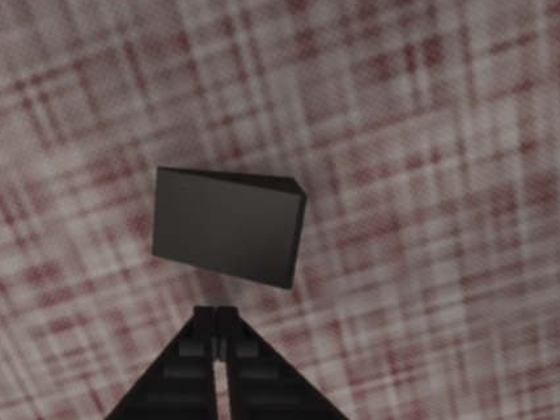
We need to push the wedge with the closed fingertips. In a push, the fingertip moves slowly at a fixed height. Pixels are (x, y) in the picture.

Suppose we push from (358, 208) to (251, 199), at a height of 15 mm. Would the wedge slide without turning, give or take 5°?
No
